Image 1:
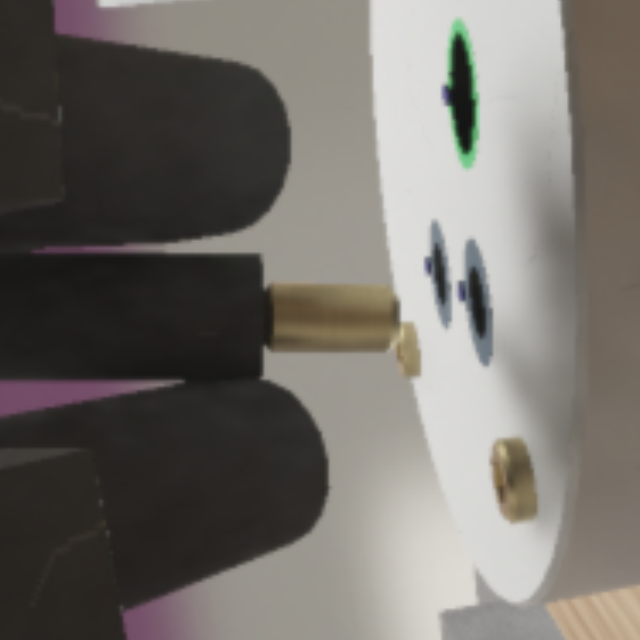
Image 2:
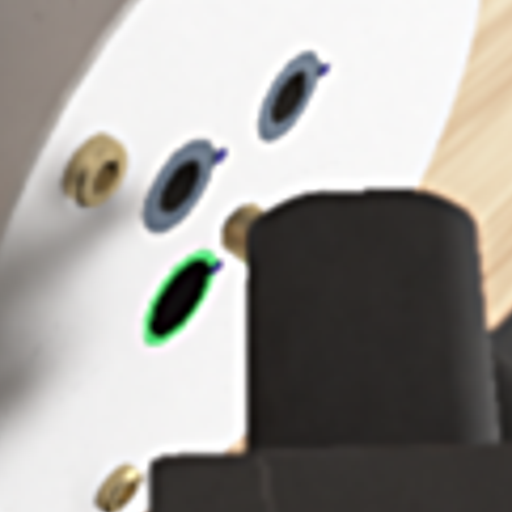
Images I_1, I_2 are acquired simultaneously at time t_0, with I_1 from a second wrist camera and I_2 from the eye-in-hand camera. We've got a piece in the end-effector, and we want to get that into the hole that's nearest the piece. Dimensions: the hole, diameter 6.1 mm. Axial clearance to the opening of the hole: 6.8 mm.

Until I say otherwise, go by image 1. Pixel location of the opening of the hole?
(477, 302)
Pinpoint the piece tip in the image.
(397, 317)
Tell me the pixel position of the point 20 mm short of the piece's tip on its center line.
(148, 317)
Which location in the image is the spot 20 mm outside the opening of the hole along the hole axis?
(233, 331)
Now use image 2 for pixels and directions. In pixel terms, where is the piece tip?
(232, 220)
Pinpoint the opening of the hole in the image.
(179, 186)
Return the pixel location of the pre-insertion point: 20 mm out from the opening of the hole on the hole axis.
(345, 292)
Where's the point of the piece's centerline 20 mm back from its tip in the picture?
(399, 347)
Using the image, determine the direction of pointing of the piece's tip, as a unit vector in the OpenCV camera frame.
[-0.77, -0.60, 0.22]
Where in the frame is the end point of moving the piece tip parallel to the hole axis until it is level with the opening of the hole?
(177, 185)
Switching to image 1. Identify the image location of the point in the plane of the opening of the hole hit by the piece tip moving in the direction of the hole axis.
(479, 308)
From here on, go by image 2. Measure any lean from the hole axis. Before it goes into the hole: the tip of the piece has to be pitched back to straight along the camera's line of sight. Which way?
Away from the lens
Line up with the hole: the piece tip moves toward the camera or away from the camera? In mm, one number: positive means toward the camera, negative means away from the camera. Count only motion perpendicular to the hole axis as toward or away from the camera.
-0.5
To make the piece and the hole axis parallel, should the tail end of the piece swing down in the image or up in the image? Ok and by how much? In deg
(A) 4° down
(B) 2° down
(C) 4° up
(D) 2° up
C
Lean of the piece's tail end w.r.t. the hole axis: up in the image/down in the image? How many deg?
down, 4°
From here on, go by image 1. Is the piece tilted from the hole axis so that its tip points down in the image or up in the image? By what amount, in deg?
down, 7°
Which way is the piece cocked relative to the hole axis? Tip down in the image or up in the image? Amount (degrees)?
down, 7°
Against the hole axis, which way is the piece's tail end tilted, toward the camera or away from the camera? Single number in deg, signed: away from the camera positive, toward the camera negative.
-2
